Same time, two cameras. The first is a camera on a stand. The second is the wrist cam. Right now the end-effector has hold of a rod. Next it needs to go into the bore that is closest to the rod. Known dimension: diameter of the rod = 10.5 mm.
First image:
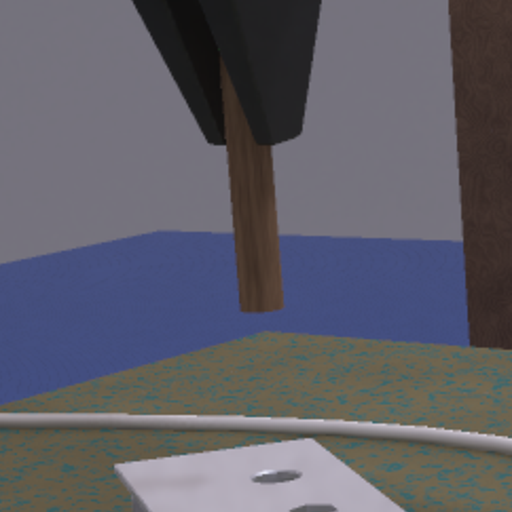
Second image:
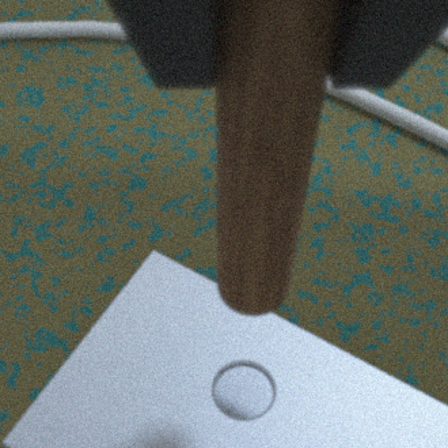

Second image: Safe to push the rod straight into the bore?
Yes. It's lined up and straight, so push it straight in.
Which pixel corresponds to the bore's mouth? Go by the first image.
(275, 476)
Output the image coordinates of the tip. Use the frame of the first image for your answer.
(262, 308)
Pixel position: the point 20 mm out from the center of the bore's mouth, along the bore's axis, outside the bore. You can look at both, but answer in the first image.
(269, 395)
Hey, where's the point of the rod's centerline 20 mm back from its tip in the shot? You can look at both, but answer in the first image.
(255, 225)
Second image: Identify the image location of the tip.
(253, 284)
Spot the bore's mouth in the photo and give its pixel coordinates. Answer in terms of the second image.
(243, 389)
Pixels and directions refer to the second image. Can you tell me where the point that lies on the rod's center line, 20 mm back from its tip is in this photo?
(260, 198)
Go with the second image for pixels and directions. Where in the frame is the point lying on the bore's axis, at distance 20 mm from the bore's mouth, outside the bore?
(247, 346)
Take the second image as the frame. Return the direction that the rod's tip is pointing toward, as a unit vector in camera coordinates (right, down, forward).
[0.00, 0.48, 0.88]
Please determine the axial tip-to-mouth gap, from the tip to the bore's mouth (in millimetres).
41.3
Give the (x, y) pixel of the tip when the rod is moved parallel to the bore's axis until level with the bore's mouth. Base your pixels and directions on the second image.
(243, 389)
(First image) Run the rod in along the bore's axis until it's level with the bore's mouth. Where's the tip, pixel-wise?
(275, 476)
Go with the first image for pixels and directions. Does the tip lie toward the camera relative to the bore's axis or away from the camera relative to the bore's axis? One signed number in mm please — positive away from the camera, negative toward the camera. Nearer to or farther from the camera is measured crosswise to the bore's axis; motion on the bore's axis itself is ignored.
0.0
